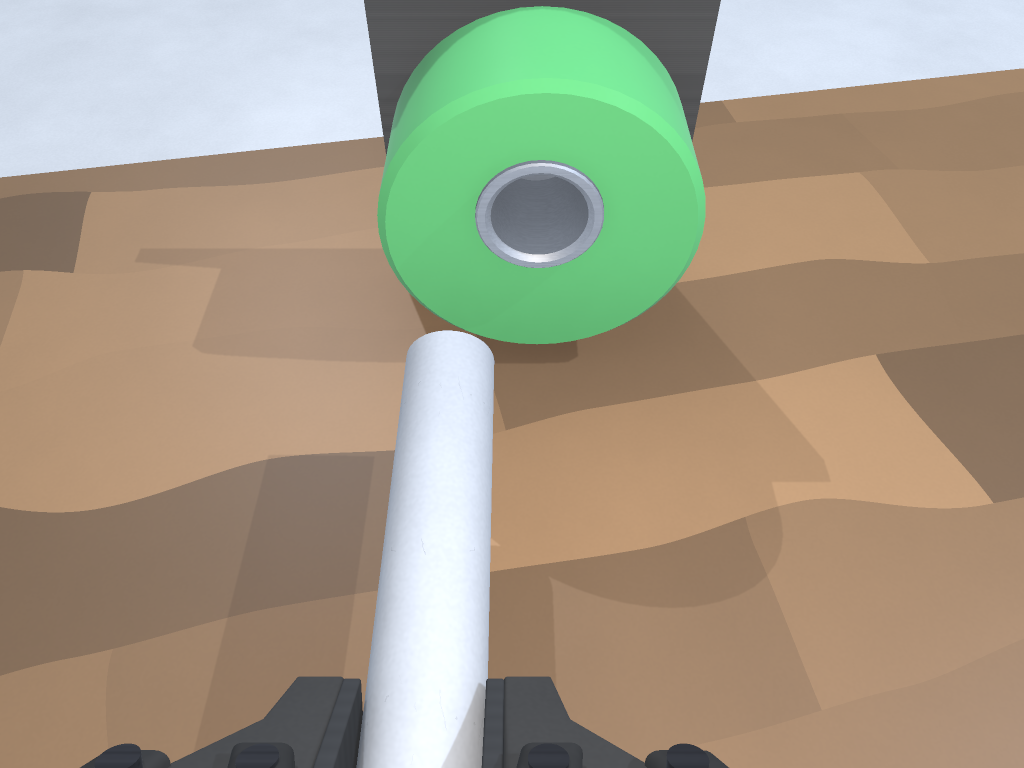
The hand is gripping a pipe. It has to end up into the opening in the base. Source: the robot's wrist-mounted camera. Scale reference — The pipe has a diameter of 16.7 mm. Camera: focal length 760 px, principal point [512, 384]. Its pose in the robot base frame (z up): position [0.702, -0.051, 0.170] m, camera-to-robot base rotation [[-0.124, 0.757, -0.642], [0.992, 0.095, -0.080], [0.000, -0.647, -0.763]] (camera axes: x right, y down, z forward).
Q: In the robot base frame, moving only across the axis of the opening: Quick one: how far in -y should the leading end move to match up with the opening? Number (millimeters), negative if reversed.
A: -17

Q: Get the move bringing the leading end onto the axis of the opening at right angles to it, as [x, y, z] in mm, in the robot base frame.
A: [-2.2, 17.2, 12.4]

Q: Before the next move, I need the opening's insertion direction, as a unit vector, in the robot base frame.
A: [-0.99, -0.12, 0.00]

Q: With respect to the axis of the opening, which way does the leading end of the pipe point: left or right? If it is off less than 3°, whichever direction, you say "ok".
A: ok

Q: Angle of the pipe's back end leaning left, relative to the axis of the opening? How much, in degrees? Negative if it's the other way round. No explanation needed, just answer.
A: 0

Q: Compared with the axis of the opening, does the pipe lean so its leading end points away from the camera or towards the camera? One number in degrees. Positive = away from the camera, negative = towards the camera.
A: 0

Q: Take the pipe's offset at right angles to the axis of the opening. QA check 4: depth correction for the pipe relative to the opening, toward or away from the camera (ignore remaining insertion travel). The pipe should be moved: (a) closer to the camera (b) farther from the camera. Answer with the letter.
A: a

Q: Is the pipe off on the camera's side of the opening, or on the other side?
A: the other side

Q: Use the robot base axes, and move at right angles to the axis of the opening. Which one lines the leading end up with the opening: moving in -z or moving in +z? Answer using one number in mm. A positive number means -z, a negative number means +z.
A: -12
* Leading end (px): [450, 361]
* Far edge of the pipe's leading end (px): [451, 389]
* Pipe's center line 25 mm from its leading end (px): [442, 470]
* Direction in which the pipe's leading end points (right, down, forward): [0.00, -0.76, 0.65]
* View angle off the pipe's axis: 48°
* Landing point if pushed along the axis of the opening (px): [457, 267]
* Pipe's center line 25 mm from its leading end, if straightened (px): [442, 470]
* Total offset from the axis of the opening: 21 mm
